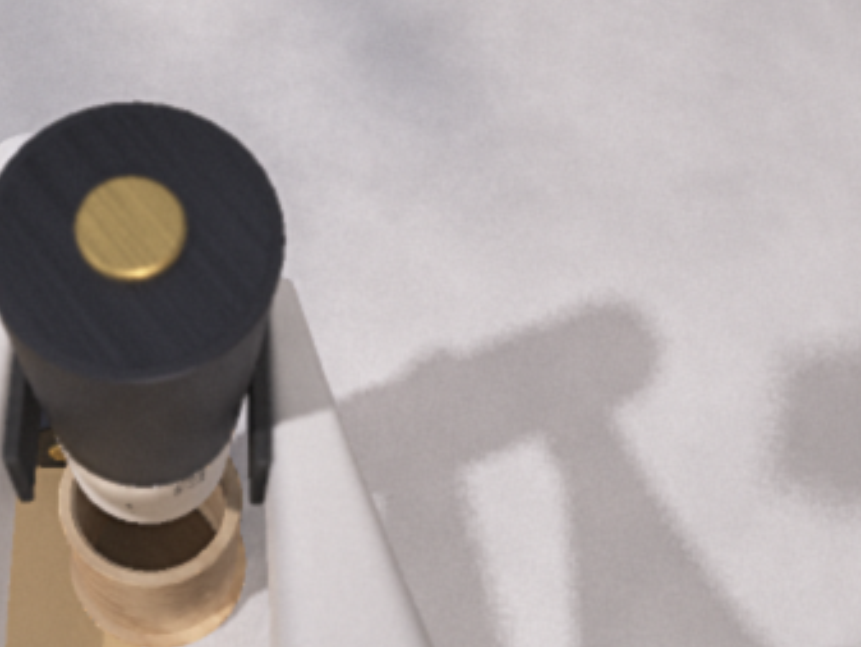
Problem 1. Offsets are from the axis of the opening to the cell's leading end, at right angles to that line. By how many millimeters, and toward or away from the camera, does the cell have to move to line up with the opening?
1 mm away from the camera.
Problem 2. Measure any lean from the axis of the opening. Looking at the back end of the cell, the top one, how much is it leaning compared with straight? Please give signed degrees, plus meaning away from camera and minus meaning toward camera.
-11°
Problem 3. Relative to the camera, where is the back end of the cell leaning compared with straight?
Toward the camera
